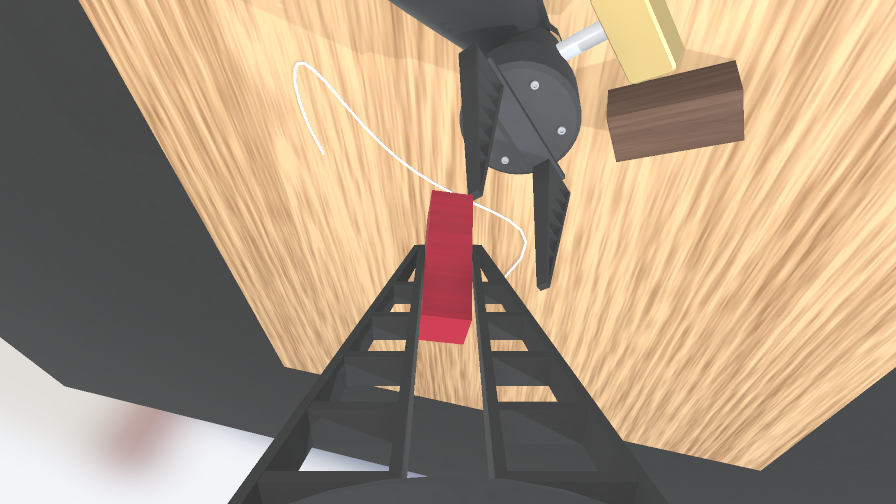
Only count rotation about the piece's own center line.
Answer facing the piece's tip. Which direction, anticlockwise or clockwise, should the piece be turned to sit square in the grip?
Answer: Clockwise
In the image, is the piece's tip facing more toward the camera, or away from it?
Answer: Away
